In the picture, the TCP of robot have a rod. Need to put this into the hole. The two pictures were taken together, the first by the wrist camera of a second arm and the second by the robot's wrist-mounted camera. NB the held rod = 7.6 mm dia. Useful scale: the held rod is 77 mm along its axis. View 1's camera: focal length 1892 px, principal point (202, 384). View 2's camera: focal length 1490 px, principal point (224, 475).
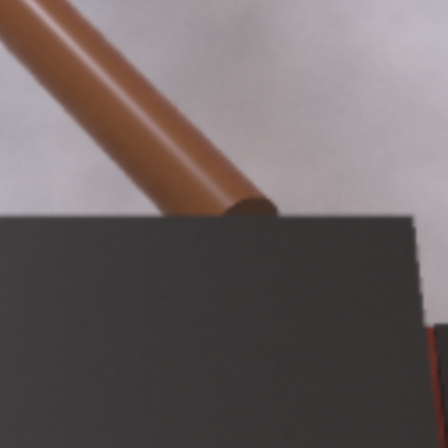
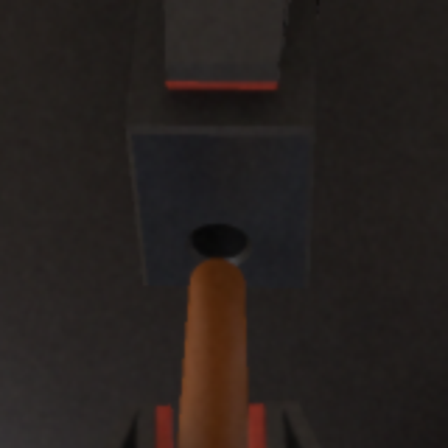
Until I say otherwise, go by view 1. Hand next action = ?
Tilt the rod's rear end 32° to the right, pivoting on its tip. Shift the rod 3.0 mm to the right. Then slide it straight in.
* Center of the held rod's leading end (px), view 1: (242, 234)
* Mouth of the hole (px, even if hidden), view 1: (280, 312)
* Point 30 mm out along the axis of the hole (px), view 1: (271, 78)
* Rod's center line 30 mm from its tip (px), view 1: (70, 59)
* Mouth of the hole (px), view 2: (218, 246)
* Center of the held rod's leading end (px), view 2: (217, 285)
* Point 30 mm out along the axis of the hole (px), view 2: (208, 419)
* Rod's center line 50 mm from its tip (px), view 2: (213, 433)
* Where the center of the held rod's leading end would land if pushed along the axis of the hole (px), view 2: (220, 232)
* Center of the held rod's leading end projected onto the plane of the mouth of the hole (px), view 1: (243, 315)
